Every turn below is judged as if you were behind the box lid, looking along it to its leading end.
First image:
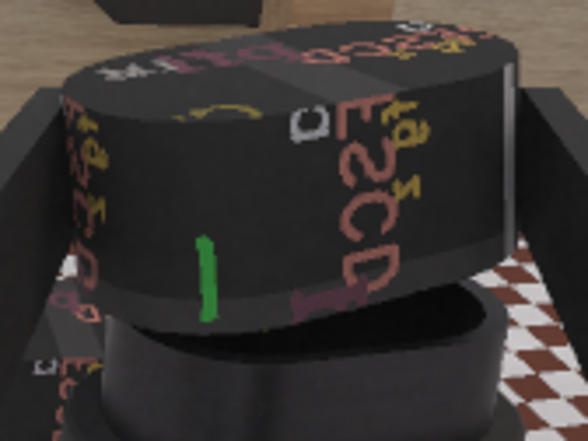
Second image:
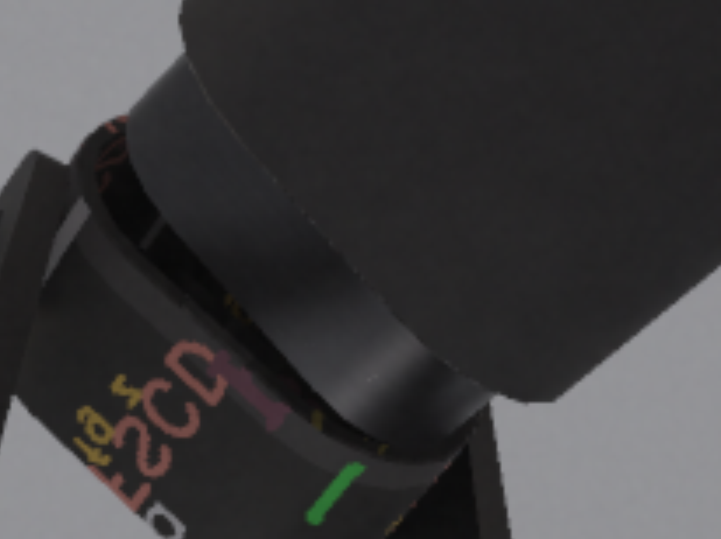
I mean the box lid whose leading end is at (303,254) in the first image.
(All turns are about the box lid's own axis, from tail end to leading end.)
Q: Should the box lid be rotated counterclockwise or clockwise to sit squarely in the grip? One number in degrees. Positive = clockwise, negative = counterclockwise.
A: 29
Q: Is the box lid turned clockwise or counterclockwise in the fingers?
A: Counterclockwise
